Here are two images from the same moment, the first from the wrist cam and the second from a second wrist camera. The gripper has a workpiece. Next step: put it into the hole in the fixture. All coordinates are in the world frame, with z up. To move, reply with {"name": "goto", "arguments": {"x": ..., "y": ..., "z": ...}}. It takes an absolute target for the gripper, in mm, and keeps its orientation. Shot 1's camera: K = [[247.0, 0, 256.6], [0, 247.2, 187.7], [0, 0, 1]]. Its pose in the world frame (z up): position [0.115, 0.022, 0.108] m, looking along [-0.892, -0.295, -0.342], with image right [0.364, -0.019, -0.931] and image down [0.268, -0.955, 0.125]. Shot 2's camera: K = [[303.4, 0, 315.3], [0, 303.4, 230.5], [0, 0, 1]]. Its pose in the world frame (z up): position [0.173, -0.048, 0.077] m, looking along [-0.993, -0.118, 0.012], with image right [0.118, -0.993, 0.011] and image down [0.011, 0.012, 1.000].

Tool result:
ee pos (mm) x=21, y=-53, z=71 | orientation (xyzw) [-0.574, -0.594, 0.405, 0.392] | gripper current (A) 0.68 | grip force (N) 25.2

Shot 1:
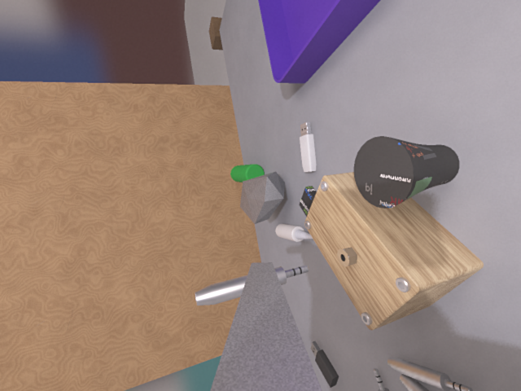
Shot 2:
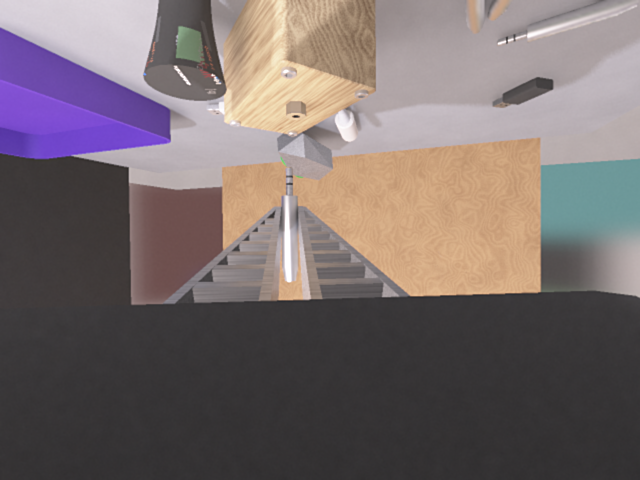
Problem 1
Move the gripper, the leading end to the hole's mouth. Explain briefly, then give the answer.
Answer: Now at x=21, y=-53, z=71
Move by x=-5, y=-4, z=-27
x: 21 - 5 = 16
y: -53 - 4 = -57
z: 71 - 27 = 44
=> {"name": "goto", "arguments": {"x": 16, "y": -57, "z": 44}}
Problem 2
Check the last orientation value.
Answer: [-0.574, -0.594, 0.405, 0.392]
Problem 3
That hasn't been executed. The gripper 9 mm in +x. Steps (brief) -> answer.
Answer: Now at x=21, y=-53, z=71
Move by x=9, y=0, z=0
x: 21 + 9 = 30
y: -53 + 0 = -53
z: 71 + 0 = 71
=> {"name": "goto", "arguments": {"x": 30, "y": -53, "z": 71}}
